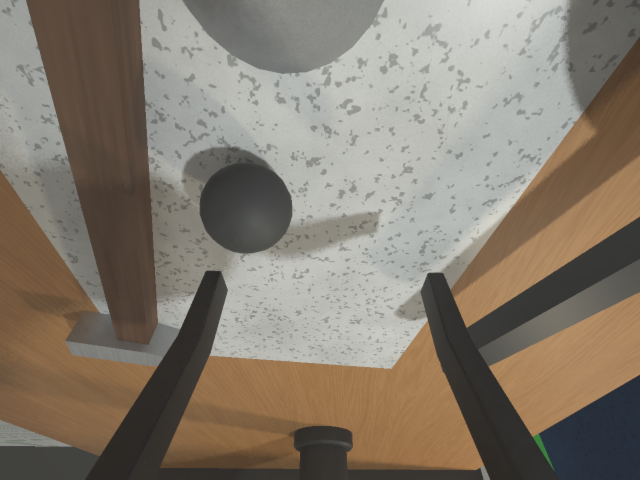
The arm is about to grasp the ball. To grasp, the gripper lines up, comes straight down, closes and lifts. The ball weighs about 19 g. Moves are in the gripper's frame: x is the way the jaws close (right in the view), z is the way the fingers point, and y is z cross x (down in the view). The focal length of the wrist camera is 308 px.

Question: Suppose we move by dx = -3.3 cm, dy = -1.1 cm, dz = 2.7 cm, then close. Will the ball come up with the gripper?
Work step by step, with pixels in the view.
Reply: Open fingertips: (162, 220) and (344, 221)
Their height above the table: 1.7 cm
Way in: clear.
The fingers overlap it by 2.2 cm from their tips.
Width at the pads: 3.8 cm
Once gripped, the pads press on it about 10° from head-on.
Weight: about 19 g
Center of mass: (247, 208), 1.0 cm horizontally from the middle of where it's gripped
The pads can hold that.
Answer: Yes

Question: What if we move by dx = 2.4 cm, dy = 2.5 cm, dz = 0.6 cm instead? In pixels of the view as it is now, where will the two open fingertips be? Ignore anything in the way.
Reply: (285, 303) and (456, 305)

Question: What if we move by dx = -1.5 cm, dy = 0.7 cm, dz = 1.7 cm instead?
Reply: (205, 261) and (381, 262)
